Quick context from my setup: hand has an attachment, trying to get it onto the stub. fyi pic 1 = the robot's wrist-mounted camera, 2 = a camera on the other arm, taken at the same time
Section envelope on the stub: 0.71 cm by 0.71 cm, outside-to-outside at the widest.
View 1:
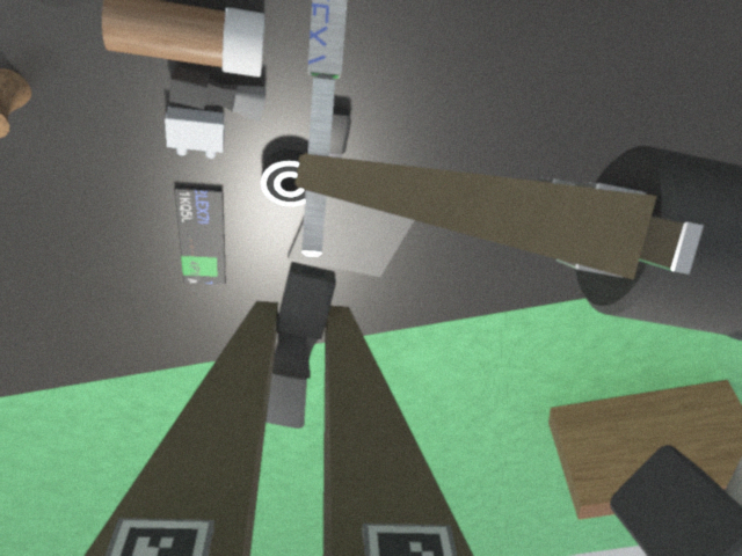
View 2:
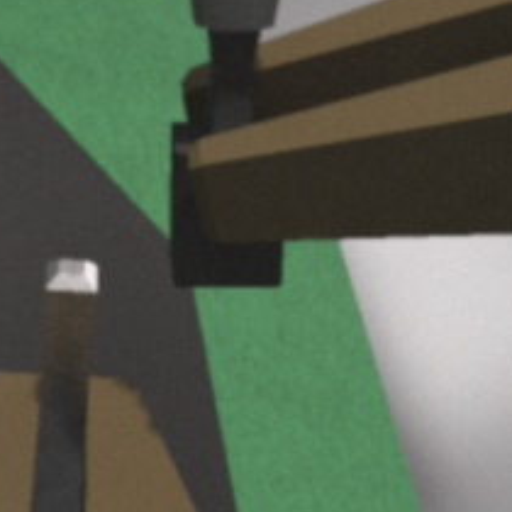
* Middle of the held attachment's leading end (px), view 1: (313, 271)
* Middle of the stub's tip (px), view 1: (311, 255)
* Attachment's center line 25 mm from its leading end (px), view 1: (295, 342)
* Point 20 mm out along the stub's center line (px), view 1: (307, 309)
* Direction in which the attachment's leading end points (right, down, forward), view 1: [0.26, -0.94, -0.24]
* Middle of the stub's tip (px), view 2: (72, 267)
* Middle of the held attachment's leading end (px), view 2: (223, 267)
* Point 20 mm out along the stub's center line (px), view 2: (79, 140)
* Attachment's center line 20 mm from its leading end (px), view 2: (228, 132)
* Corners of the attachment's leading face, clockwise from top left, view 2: (168, 248), (270, 248), (283, 288), (173, 289)
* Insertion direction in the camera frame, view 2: [-0.11, 0.83, 0.55]
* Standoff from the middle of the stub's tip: 0.2 cm
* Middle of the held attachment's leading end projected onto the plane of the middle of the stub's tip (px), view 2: (222, 278)
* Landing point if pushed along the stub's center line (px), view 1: (313, 266)

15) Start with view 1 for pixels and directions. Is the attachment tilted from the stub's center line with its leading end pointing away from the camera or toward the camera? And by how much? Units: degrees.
Toward, 4 deg

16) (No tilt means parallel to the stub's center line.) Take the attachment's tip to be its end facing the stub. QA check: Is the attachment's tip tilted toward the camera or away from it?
The tip is tilted 4° toward the camera.

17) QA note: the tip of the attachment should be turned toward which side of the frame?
Left

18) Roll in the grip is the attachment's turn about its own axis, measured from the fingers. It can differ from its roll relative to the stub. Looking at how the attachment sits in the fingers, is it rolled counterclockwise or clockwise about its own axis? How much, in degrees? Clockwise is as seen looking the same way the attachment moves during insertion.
0 deg

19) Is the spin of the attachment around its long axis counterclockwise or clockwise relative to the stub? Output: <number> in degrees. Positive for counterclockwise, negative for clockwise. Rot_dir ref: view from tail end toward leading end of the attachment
0

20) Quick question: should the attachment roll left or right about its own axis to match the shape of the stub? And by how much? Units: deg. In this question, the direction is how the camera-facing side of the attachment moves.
0 deg

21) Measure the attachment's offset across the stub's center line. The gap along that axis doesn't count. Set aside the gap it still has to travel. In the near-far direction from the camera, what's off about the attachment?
It's too near the camera.
